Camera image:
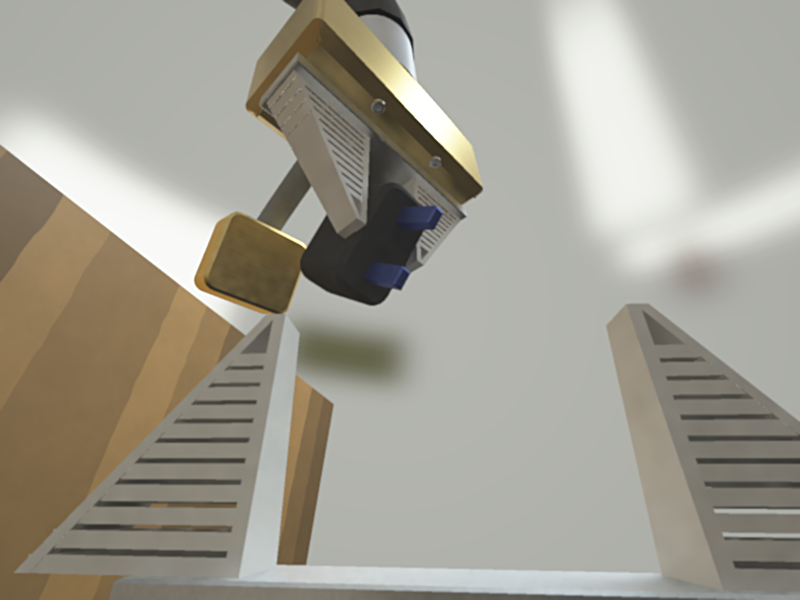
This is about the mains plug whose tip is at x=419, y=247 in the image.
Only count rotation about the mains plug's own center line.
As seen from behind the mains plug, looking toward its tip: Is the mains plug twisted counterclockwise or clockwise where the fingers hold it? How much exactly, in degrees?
Counterclockwise, 5°
